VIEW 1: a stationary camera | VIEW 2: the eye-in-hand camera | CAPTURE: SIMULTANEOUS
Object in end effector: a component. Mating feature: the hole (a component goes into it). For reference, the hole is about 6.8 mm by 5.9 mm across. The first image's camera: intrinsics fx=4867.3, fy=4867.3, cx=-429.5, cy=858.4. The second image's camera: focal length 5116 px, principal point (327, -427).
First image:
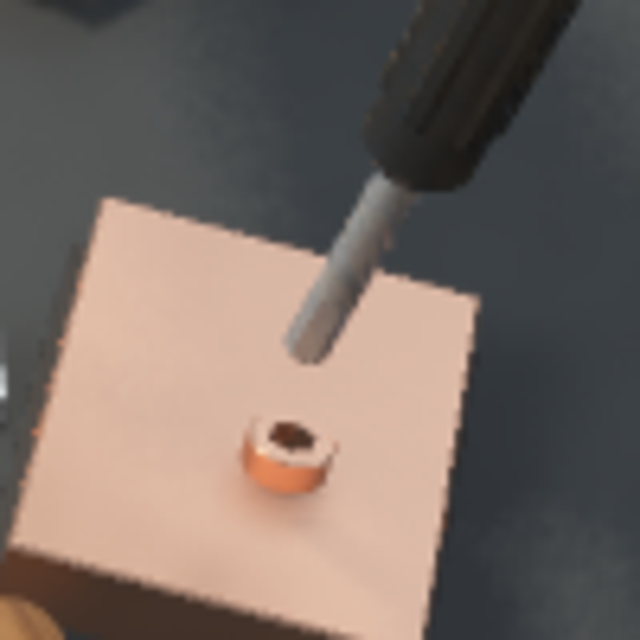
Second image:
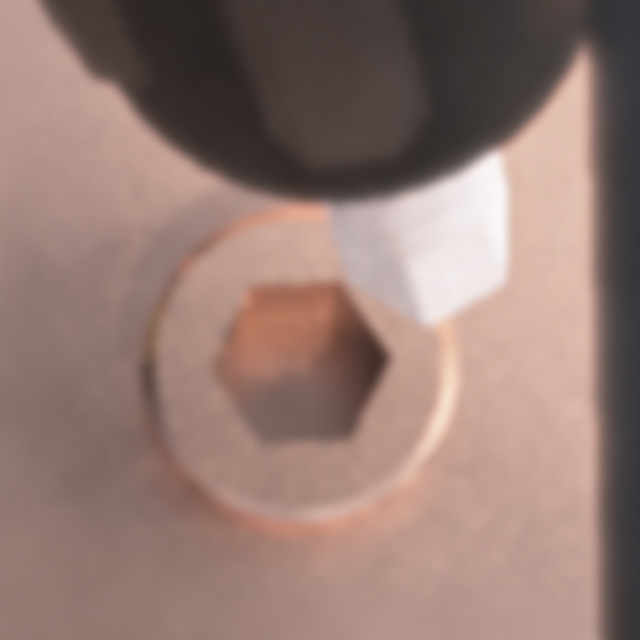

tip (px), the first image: (302, 352)
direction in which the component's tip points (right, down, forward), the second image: [0.09, 0.37, 0.93]
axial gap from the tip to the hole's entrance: 16 mm

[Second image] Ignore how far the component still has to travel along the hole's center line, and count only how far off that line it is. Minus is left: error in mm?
4 mm

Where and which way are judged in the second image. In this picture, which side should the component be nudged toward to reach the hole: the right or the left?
It should be nudged toward the left.
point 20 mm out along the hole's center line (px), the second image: (328, 275)
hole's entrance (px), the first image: (292, 437)
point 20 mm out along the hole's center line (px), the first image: (333, 315)
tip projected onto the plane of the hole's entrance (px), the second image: (398, 311)

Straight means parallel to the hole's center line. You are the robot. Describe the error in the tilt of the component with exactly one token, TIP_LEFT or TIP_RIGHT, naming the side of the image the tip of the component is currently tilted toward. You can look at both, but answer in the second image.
TIP_RIGHT

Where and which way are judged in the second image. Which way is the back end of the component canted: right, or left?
It's canted left.

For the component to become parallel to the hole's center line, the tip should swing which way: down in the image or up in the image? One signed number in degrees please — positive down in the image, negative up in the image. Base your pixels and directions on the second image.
-5

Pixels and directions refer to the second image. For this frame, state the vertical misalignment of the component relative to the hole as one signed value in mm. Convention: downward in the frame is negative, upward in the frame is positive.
+2 mm

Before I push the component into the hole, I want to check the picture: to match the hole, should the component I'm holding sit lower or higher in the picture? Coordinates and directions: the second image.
lower
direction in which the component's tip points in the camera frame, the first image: [-0.31, 0.66, 0.68]
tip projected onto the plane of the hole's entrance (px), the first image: (271, 447)
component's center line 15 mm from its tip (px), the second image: (393, 123)
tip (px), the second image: (428, 240)
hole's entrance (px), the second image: (300, 362)
